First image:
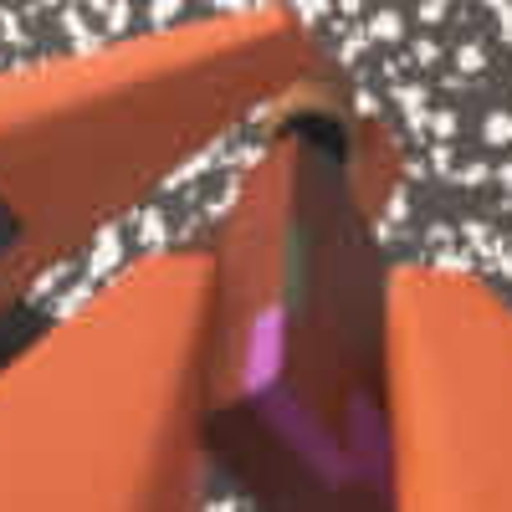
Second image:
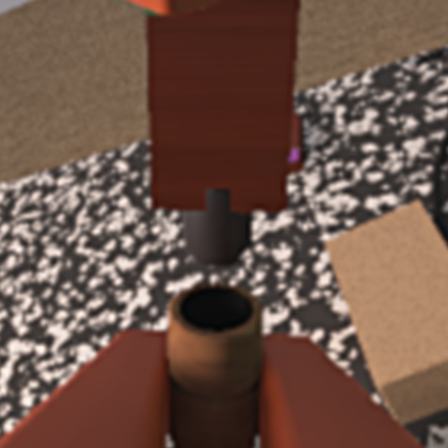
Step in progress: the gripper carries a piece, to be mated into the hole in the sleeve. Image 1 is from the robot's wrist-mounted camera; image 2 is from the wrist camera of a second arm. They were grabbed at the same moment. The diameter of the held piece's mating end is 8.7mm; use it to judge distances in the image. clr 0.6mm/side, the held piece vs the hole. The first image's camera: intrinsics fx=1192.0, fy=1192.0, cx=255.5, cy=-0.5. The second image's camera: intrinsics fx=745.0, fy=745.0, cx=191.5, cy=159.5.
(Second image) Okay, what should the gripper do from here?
It's lined up and straight, so push it straight in.
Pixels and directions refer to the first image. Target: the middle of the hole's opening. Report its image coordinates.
(312, 148)
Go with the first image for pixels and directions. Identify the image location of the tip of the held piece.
(311, 174)
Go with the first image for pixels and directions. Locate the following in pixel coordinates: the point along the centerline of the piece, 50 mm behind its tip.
(301, 419)
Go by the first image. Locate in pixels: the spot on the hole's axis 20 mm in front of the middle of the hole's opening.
(309, 215)
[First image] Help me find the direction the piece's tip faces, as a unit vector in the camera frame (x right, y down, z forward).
[0.06, -0.25, 0.97]
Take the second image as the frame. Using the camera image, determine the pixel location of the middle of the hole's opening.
(216, 308)
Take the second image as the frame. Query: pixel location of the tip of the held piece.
(217, 253)
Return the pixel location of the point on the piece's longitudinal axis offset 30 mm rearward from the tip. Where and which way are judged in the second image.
(222, 22)
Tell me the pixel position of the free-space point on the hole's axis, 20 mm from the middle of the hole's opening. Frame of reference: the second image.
(219, 172)
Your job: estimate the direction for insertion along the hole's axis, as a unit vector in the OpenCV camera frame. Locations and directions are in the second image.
[0.00, 0.90, 0.43]
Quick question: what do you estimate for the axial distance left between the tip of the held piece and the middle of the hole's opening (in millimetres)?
8.4 mm
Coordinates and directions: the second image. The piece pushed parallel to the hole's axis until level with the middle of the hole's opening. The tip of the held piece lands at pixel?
(216, 308)
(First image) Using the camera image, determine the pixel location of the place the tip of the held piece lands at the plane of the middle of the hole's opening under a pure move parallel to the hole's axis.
(312, 148)
